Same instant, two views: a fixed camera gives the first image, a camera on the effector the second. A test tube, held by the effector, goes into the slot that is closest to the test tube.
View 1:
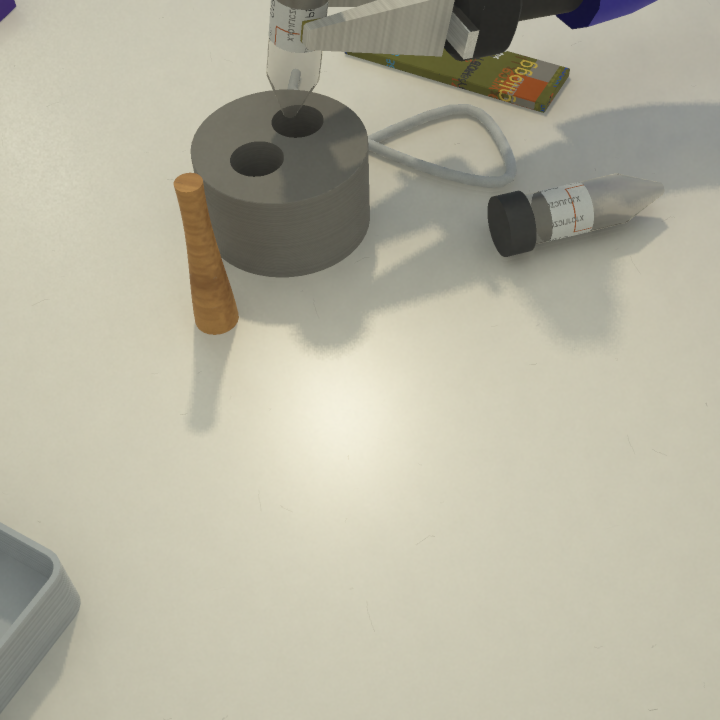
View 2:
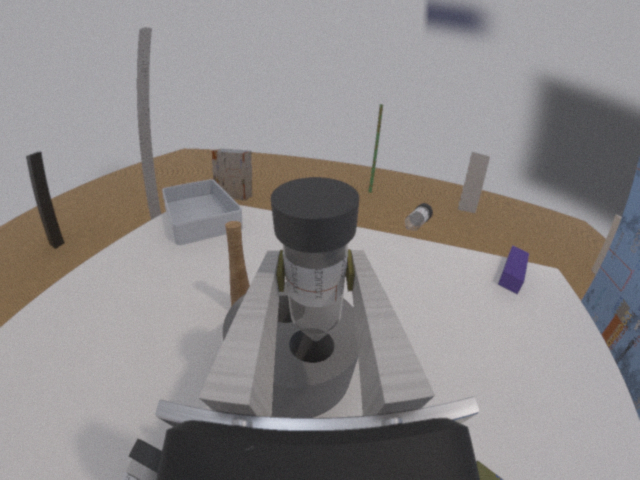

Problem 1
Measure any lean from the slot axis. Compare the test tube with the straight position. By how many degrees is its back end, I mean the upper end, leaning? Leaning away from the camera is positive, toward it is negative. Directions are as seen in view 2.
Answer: -8.2°
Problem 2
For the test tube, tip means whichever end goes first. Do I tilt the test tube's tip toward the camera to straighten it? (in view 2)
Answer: Yes.
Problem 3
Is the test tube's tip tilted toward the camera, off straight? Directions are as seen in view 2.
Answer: No.
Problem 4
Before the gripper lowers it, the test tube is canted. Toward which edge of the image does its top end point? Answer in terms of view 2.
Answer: Left
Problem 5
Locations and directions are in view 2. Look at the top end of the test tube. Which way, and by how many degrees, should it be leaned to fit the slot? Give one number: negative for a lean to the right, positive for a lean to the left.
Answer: -3.5°
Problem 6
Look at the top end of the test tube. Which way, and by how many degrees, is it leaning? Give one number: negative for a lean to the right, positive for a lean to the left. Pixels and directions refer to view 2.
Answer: +3.5°
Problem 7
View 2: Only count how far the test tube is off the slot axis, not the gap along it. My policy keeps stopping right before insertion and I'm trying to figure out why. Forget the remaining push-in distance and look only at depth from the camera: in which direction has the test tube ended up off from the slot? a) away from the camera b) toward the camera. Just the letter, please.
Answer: a
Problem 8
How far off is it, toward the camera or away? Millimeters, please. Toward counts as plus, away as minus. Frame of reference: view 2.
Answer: -3.4 mm
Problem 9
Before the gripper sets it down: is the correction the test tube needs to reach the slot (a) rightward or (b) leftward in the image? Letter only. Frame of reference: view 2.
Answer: b
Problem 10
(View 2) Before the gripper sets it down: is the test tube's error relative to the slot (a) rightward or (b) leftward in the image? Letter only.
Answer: a
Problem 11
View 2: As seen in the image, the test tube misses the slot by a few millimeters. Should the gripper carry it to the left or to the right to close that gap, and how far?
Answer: To the left, 2.1 mm
